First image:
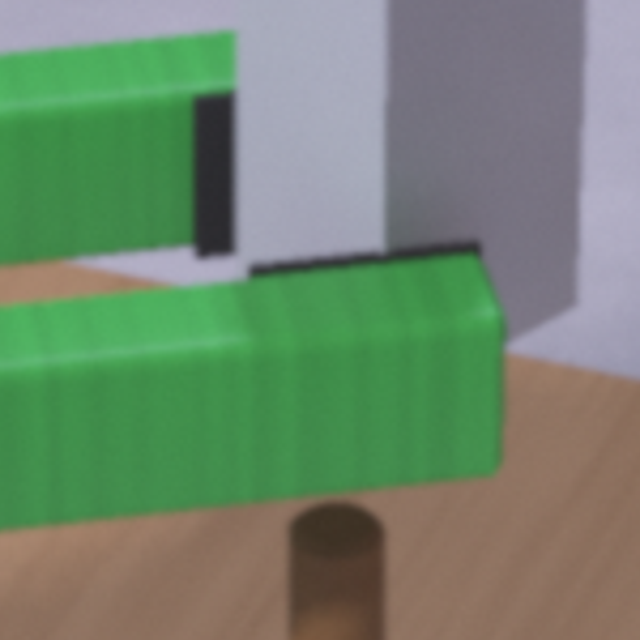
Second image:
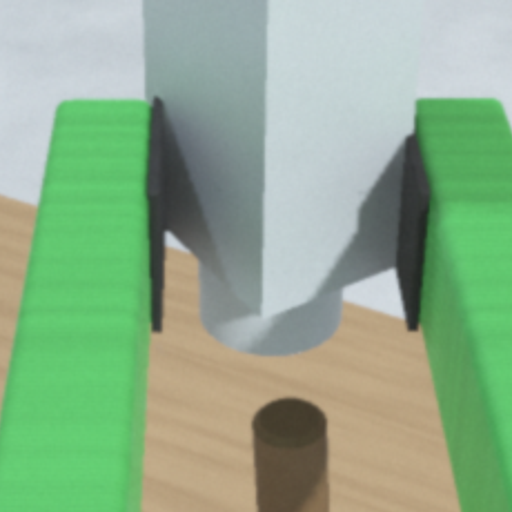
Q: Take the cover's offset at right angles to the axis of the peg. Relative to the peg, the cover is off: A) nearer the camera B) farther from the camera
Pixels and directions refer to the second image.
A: B
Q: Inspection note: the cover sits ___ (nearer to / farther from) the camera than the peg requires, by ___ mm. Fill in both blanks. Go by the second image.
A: Farther from, 6.1 mm
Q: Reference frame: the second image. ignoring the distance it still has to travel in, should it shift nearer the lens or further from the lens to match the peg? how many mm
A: nearer the lens, 6.1 mm
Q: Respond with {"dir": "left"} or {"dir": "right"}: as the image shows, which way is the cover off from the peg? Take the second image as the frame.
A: {"dir": "left"}
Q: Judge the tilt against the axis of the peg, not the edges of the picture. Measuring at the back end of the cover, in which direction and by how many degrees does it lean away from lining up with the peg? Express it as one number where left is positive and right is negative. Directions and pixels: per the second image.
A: -3°
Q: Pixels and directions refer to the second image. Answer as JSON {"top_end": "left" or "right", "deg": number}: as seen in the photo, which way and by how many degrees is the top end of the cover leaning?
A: {"top_end": "right", "deg": 3}
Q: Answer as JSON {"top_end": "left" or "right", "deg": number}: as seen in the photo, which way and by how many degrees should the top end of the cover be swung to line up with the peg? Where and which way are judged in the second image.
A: {"top_end": "left", "deg": 3}
